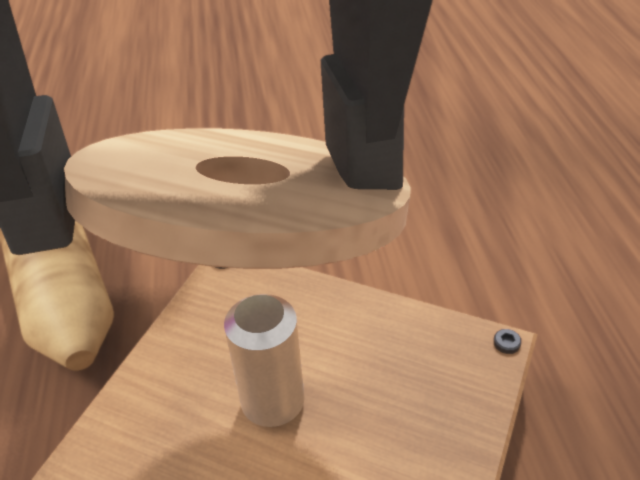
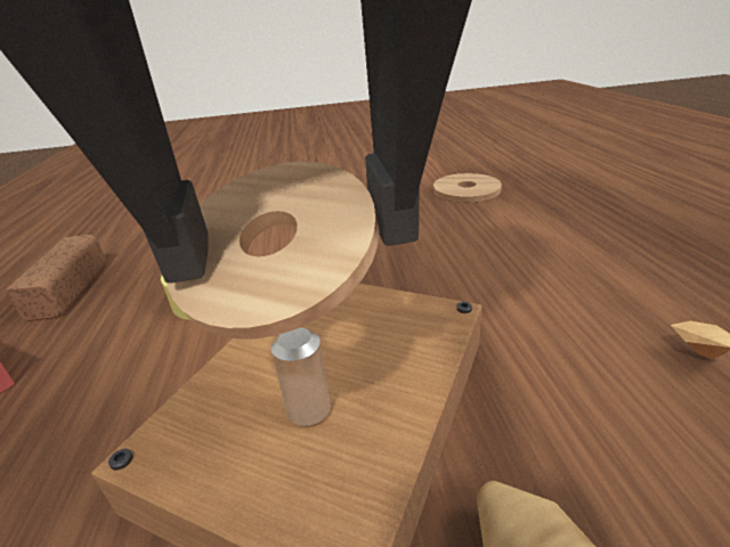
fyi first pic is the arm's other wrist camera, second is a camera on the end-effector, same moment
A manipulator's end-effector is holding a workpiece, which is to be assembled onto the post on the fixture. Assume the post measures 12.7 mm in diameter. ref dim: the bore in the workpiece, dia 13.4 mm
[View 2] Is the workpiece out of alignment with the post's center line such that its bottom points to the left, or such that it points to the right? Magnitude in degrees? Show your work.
Bottom at (275, 246)
10 mm back along its center line: (258, 215)
If it were straight, that would be at (267, 205)
The difference has a component of 10.8 px to the left
At about 4.8 px/mm, that's 10.8 / 4.8 = 2.3 mm
Its top leans asin(2.3 / 10) = 13° that way, so its bottom points to the right
Final answer: right, 13°
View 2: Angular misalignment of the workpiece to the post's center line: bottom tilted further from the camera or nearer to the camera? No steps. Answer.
further
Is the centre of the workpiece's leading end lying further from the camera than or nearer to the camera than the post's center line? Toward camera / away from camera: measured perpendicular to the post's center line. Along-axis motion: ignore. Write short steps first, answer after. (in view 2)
View 2: bottom at (275, 246), post at (294, 337)
View 1: bottom at (241, 199), post at (259, 313)
Let g be the gap along the axis, d the offset away from view 2's camera, and s the offset to the right in view 2
s ≈ 0.0 mm
In view 2 it looks 21.1 mm out along the axis: 0.79 g + 0.61 d = 21.1
In view 1 it looks 16.6 mm out along the axis: 0.66 g - 0.75 d - 0.07 s = 16.6
Solving: g = 26.1 mm, d = 0.8 mm
Final answer: further
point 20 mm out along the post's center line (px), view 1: (245, 227)
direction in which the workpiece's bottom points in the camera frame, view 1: [-0.10, 0.92, 0.38]
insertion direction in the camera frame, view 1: [0.04, 0.73, 0.68]
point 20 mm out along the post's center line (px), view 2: (280, 270)
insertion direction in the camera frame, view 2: [0.08, 0.86, 0.51]
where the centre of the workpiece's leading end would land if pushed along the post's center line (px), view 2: (293, 336)
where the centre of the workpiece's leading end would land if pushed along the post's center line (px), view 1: (259, 316)
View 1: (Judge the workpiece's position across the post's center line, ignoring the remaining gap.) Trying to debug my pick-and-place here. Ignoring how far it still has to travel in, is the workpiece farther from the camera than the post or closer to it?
Closer
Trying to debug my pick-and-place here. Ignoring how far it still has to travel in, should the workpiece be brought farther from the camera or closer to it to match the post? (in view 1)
Farther
